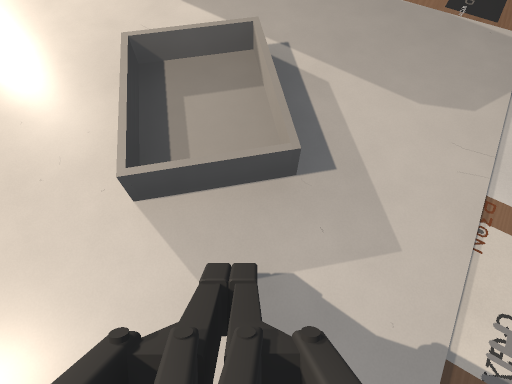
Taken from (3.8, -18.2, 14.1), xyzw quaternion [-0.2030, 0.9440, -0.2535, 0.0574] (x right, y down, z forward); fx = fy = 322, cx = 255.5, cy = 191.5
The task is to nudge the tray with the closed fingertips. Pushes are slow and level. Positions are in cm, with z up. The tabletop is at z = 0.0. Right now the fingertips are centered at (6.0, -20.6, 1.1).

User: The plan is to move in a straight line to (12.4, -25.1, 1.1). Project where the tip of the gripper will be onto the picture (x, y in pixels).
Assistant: (156, 152)

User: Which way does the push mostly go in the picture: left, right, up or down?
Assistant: up

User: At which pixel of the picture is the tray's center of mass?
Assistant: (203, 104)

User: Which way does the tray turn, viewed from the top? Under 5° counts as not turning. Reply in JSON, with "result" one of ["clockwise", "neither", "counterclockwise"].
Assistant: {"result": "clockwise"}
